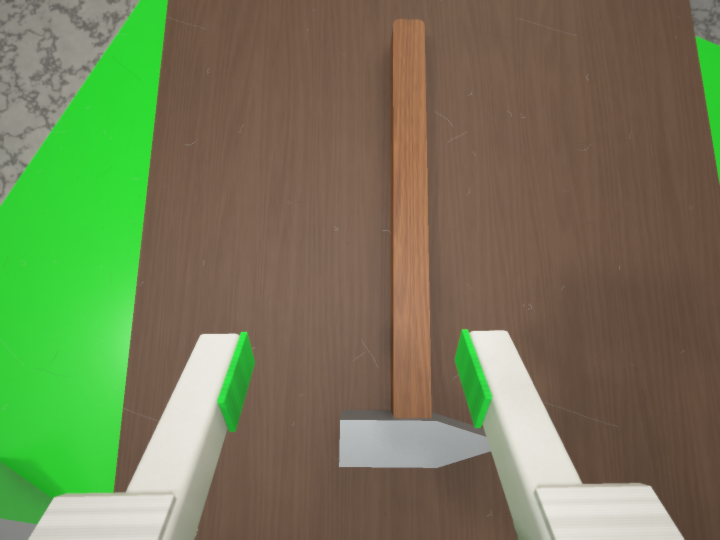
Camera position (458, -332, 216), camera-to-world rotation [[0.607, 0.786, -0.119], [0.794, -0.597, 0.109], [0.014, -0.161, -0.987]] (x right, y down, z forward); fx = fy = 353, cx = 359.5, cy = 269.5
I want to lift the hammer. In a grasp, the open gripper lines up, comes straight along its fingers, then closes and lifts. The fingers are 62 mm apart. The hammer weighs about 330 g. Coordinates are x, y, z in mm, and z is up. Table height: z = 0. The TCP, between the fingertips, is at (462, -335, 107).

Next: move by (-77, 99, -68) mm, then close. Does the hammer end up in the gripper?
No.

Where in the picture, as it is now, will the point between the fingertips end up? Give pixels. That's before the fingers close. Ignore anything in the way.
(413, 112)

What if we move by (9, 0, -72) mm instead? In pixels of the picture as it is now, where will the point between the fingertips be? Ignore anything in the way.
(365, 352)

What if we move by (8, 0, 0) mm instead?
(370, 366)
